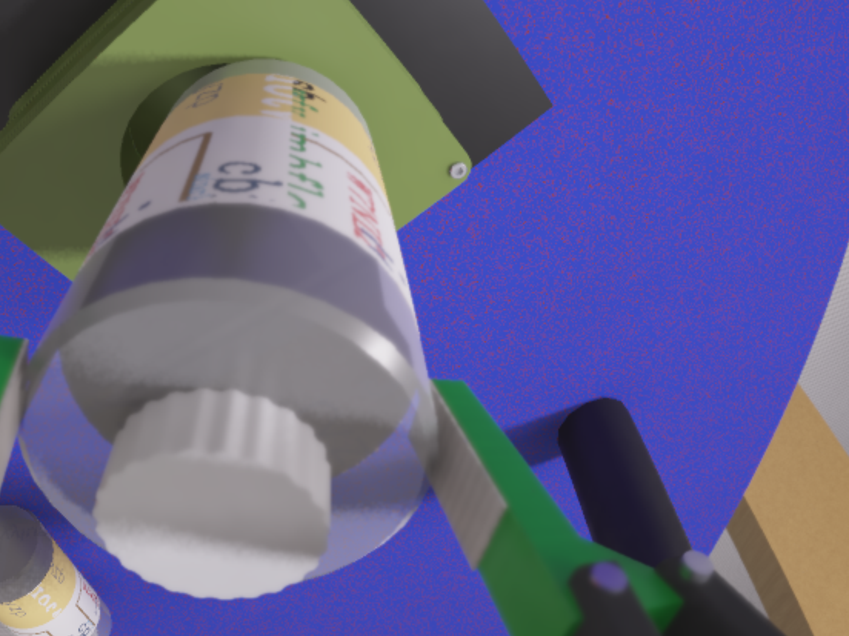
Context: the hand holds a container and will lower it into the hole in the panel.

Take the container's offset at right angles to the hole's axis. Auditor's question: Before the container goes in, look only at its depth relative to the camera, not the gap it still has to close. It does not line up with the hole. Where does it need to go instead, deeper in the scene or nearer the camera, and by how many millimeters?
Deeper in the scene, 2 mm
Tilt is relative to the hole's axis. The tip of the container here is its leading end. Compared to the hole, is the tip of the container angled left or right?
Right.
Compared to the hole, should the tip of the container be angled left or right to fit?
Left.
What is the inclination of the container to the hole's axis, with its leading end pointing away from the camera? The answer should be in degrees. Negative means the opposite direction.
8
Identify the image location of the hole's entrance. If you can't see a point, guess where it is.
(227, 164)
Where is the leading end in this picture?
(265, 163)
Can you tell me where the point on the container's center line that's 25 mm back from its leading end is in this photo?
(261, 197)
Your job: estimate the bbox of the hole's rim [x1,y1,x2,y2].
[120, 63, 333, 251]
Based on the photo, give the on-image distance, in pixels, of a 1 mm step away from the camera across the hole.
2.9
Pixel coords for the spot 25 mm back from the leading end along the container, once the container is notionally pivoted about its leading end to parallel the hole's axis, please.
(274, 208)
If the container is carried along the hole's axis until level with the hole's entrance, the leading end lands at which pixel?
(264, 154)
